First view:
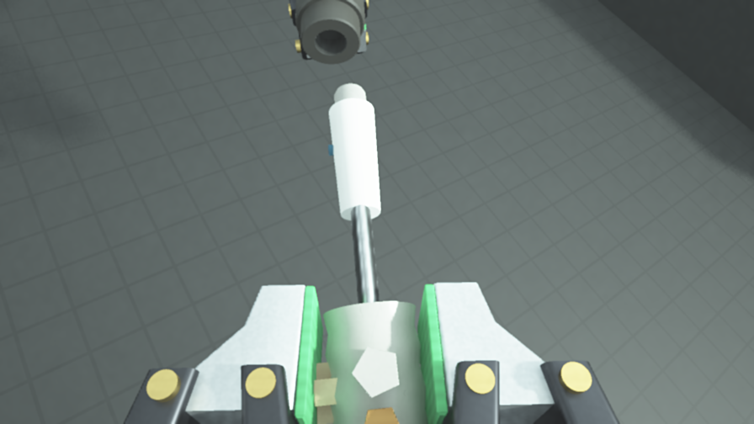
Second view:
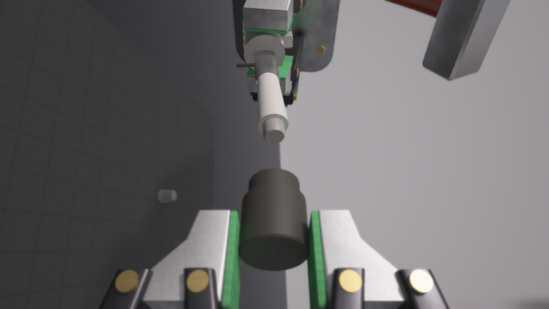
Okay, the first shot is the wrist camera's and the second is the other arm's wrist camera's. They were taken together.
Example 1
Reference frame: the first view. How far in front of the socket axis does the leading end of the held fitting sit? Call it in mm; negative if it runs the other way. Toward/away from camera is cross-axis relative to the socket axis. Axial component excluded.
0.4
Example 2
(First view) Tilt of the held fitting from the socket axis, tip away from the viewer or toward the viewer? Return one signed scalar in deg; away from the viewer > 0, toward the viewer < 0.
-5
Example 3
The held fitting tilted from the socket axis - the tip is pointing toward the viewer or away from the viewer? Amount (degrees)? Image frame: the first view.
5 degrees toward
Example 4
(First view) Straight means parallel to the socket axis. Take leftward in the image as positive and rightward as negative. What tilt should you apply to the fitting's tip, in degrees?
-3°
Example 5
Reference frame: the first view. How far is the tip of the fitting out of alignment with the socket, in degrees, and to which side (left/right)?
3 degrees, left
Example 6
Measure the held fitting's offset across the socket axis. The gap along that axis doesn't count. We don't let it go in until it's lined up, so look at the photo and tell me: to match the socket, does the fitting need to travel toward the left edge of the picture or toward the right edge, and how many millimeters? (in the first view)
Toward the left edge, 4.5 mm
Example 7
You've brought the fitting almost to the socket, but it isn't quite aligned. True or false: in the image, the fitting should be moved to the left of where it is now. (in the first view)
True
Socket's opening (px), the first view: (330, 43)
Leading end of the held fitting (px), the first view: (349, 92)
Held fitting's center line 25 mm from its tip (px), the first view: (357, 182)
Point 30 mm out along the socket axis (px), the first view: (332, 134)
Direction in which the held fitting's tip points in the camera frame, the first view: [-0.10, -0.92, 0.38]
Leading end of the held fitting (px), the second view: (274, 136)
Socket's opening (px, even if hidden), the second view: (274, 184)
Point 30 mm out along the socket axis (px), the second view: (274, 123)
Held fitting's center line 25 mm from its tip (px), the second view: (269, 93)
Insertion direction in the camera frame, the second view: [0.00, 0.70, -0.72]
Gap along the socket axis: 17.5 mm
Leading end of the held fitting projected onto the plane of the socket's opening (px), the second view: (274, 175)
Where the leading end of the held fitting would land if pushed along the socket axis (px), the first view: (347, 42)
